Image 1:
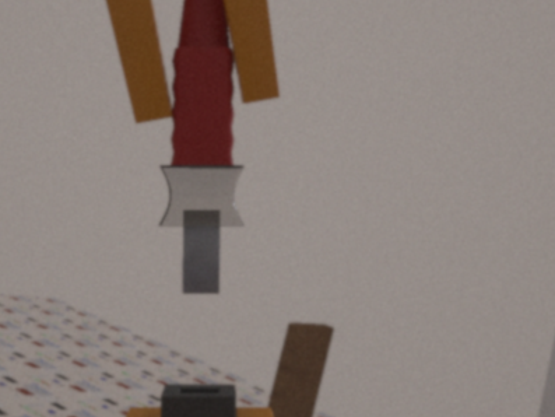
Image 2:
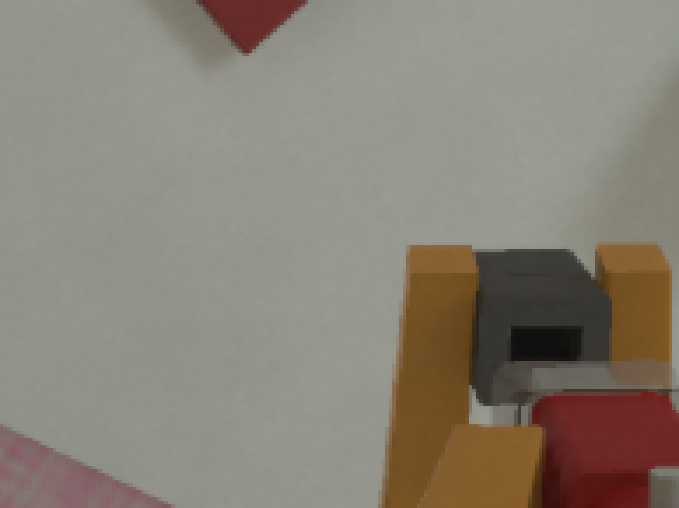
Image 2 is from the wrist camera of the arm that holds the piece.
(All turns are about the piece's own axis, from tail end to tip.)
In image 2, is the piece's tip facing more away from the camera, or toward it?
away
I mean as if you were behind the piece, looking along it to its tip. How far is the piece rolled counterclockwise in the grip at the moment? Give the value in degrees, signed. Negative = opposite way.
0
